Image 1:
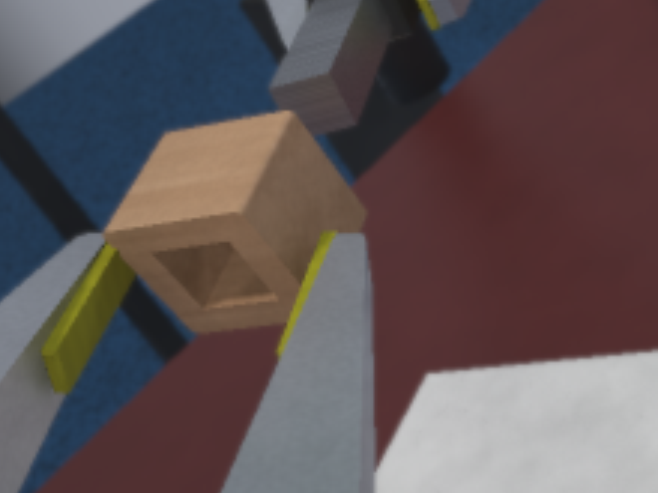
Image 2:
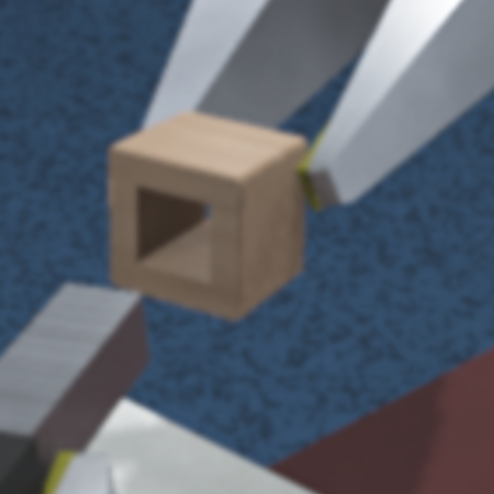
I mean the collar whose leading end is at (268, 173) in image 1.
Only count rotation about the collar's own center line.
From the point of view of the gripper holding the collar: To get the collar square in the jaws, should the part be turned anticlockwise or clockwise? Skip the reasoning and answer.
clockwise
